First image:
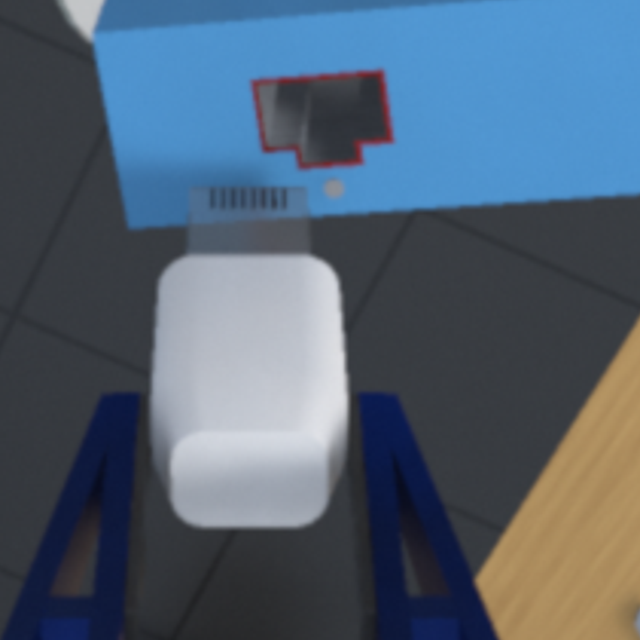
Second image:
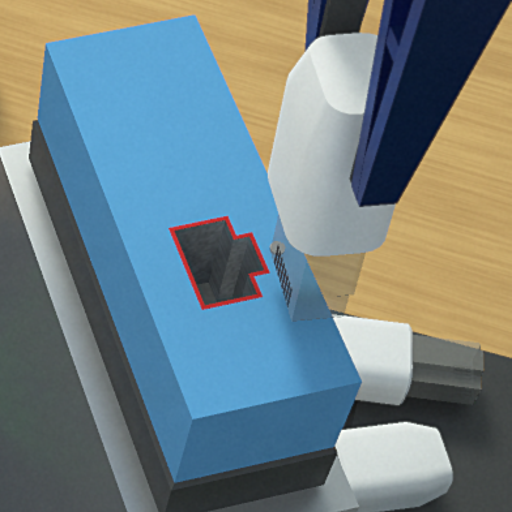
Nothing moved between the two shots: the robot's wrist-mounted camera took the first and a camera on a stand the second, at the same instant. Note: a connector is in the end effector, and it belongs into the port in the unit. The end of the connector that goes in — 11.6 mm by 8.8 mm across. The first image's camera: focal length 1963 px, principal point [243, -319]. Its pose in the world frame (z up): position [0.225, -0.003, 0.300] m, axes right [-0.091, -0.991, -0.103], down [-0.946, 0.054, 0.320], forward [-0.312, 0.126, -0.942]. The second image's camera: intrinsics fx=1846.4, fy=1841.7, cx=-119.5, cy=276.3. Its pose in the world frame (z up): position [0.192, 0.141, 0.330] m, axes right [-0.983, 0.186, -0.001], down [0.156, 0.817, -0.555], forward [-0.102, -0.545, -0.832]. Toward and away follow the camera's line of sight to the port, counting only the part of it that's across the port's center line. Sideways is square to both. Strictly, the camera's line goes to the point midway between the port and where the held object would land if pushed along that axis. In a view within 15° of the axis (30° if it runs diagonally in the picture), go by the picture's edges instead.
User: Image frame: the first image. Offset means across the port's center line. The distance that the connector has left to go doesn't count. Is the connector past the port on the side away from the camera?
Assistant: Yes
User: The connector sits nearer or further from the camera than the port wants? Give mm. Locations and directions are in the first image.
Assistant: Further, 11 mm.
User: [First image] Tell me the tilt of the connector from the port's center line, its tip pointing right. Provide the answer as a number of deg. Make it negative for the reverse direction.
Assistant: -5.8
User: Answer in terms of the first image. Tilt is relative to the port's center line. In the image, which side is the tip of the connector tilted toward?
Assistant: Left
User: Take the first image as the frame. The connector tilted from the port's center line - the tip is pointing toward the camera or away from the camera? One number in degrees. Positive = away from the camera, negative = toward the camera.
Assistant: 1.2
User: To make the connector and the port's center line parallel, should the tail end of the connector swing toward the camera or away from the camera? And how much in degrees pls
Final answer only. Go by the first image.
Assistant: 1.2° away
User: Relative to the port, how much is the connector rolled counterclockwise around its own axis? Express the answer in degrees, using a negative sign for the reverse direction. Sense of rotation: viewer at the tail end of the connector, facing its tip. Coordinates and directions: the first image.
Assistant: -8.4
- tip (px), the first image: [248, 214]
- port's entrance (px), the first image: [322, 111]
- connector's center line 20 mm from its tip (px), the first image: [248, 342]
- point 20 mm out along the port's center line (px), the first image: [308, 229]
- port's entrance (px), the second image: [215, 262]
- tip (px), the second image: [305, 284]
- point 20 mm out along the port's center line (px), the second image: [239, 170]
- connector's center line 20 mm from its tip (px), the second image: [332, 178]
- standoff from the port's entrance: 4 mm
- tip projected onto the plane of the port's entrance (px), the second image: [300, 300]
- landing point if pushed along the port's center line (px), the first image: [252, 193]
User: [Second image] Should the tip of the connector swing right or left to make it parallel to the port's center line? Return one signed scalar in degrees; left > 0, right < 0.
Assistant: 3.0
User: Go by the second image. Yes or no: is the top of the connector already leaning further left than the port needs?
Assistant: yes
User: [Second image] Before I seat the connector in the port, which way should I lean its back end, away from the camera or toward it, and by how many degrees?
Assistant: Toward the camera, by 5.1 degrees.
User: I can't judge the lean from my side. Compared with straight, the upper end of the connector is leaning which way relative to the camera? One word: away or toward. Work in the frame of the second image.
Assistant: away
